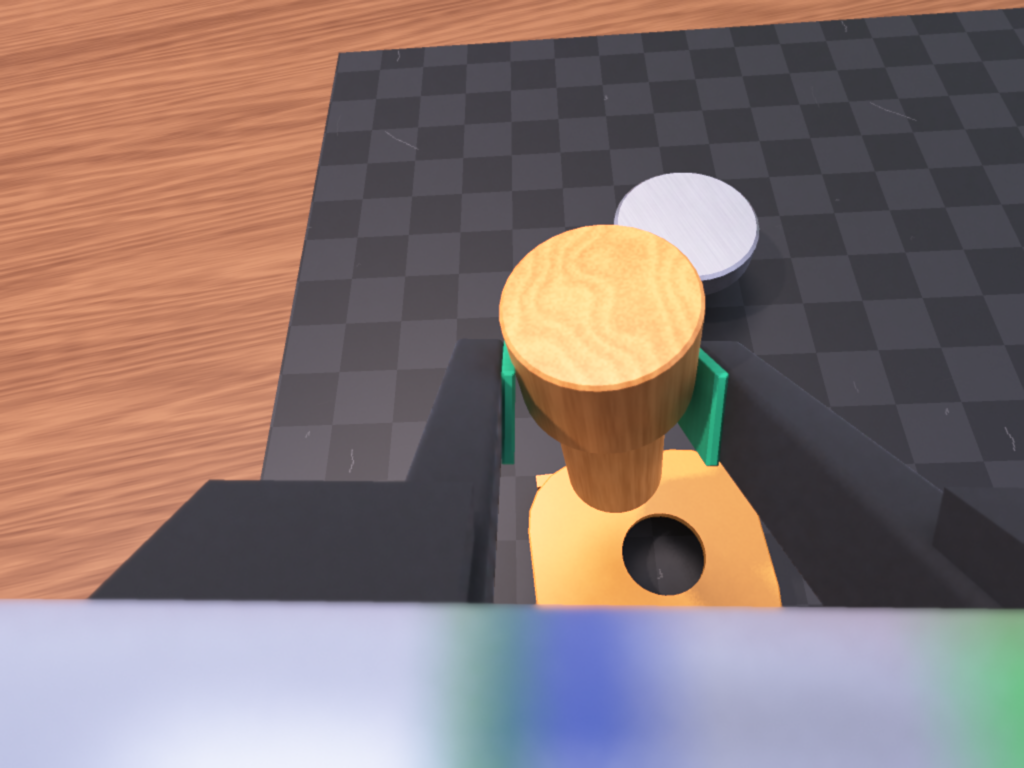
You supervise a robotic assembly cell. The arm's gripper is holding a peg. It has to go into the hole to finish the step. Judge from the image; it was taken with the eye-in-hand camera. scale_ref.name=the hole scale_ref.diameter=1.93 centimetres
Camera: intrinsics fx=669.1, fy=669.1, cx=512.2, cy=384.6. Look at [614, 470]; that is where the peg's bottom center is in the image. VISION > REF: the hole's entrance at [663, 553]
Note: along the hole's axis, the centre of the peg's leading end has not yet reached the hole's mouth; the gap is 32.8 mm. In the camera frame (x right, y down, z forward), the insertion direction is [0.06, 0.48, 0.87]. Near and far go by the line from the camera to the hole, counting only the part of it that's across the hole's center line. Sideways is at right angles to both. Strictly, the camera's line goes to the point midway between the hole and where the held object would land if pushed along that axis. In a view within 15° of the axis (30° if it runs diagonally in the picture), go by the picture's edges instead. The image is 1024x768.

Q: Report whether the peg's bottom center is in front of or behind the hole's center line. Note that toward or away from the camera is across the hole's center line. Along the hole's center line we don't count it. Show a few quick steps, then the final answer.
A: Bottom at [614, 470], hole at [663, 553]
Gap along the axis ≈ 32.8 mm
Pushed straight in, it lands at [605, 520]
Its miss has a component of 10.3 px away from the viewer
Scale that way ≈ 4.08 px/mm
Offset = 10.3 / 4.08 = 2.5 mm
=> behind
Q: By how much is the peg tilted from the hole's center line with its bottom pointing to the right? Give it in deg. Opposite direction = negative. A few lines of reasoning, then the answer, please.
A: Bottom at [614, 470]
50 mm back along its center line: [601, 327]
If it were straight, that would be at [640, 329]
The difference has a component of 37.2 px to the left
At about 7.54 px/mm, that's 37.2 / 7.54 = 4.9 mm
Its back end leans asin(4.9 / 50) = 6° that way, so its bottom points to the right
=> 6
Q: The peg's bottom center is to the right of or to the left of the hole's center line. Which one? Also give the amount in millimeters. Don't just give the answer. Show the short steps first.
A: Bottom at [614, 470], hole at [663, 553]
Gap along the axis ≈ 32.8 mm
Pushed straight in, it lands at [605, 520]
Its miss has a component of 65.7 px to the left
Scale that way ≈ 4.35 px/mm
Offset = 65.7 / 4.35 = 15.1 mm
=> 15.1 mm left
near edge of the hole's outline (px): [651, 592]
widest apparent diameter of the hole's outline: 87 px
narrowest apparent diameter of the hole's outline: 79 px
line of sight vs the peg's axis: 22°
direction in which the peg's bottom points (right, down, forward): [0.16, 0.49, 0.86]
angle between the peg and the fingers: 47°
